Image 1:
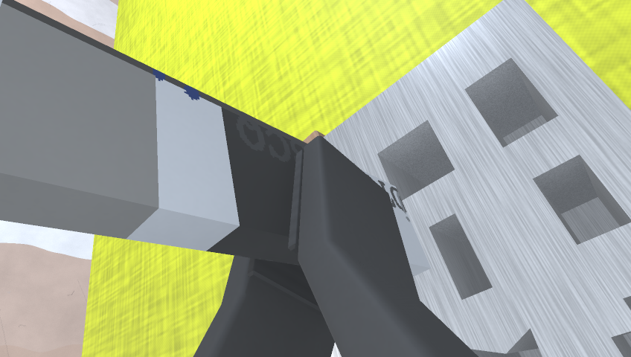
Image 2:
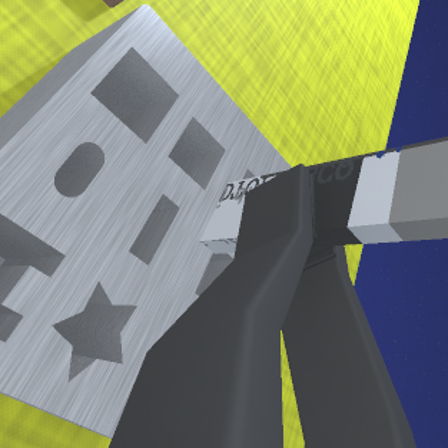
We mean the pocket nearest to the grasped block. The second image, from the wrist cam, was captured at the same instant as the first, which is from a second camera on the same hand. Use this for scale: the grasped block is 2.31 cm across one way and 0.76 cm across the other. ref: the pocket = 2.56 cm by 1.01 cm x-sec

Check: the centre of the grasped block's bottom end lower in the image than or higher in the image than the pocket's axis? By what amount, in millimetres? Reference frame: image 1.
Higher, 0.3 mm

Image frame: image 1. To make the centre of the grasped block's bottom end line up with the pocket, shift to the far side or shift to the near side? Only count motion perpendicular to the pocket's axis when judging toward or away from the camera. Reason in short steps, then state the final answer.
Image 1: tip at (401,232), pocket at (458,255)
Image 2: tip at (220,217), pocket at (155,228)
Let g be the gap along the axis, d the offset away from image 1's camera, and s the offset downward in image 1
s ≈ -0.3 mm
In image 1 it looks 14.5 mm out along the axis: 0.36 g + 0.93 d = 14.5
In image 2 it looks 21.0 mm out along the axis: 0.57 g - 0.09 d - 0.81 s = 21.0
Solving: g = 36.6 mm, d = 1.4 mm
Final answer: Near side

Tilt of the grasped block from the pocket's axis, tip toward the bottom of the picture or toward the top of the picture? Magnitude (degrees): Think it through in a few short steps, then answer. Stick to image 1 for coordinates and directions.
Tip at (401,232)
50 mm back along its center line: (246,181)
If it were straight, that would be at (252,175)
The difference has a component of 7.6 px toward the bottom of the picture
At about 6.2 px/mm, that's 7.6 / 6.2 = 1.2 mm
Its rear end leans asin(1.2 / 50) = 1° that way, so its tip points toward the top of the picture
Final answer: Up, 1°

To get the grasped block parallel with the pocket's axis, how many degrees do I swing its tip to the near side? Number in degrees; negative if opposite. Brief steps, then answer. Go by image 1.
If it were straight, the grasped block would be seen about 30° from end-on
It's seen about 31° from end-on
Its rear end leans 31 - 30 = 1° to the far side, so its tip points to the near side
Final answer: -1

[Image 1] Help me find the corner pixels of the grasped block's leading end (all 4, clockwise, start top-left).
(377,202), (395,190), (428,266), (406,277)

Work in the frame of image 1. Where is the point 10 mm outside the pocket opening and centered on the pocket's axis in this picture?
(446,250)

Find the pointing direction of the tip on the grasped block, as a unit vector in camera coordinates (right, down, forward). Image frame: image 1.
[0.66, 0.27, 0.70]

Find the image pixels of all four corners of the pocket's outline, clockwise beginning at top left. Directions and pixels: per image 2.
(162,193), (179,207), (148,265), (128,251)

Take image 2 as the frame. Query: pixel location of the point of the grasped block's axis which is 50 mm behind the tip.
(343,199)

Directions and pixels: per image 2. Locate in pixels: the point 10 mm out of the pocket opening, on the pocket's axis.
(172,226)

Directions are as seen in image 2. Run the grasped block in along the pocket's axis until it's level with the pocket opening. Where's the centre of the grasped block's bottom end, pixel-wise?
(156,224)

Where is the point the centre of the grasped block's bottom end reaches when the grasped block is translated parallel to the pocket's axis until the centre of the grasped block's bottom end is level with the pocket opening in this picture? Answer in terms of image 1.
(454,252)

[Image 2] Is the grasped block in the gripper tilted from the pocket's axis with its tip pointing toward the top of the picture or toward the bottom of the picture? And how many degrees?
Down, 1°
